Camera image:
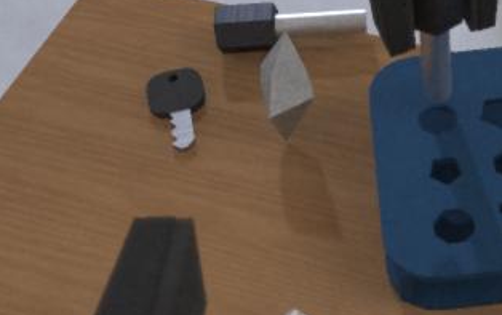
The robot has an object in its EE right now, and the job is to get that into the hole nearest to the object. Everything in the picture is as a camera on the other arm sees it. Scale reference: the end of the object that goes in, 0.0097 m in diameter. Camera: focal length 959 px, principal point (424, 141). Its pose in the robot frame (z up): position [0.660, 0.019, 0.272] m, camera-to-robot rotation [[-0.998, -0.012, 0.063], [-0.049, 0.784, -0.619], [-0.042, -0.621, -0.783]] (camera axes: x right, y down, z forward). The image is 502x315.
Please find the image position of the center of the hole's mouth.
(437, 118)

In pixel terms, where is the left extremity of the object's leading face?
(423, 91)

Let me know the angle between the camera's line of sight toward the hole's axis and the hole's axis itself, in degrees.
40

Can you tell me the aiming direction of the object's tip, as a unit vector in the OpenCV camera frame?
[0.04, 0.62, 0.78]

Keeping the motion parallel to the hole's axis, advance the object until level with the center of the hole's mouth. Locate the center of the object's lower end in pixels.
(438, 104)

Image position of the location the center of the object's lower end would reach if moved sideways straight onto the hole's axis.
(437, 105)

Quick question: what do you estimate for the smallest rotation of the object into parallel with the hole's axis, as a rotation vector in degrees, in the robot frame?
[0, 0, 0]

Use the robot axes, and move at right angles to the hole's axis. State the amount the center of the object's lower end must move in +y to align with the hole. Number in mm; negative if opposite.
+6.4

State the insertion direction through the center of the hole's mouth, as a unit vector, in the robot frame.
[0.00, 0.00, -1.00]

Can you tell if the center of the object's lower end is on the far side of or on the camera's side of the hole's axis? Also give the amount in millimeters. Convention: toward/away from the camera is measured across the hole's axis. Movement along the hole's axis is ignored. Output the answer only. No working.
6.4 mm to the far side

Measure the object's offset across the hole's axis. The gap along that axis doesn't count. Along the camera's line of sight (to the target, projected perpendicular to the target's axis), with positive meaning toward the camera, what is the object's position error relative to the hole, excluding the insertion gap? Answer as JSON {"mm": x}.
{"mm": -6.4}

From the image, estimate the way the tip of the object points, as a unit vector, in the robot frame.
[0.00, 0.00, -1.00]

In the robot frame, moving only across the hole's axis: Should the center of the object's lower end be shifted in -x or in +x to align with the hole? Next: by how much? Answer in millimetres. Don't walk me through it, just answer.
0.1 mm -x

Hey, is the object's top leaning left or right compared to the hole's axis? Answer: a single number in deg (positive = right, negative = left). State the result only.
0
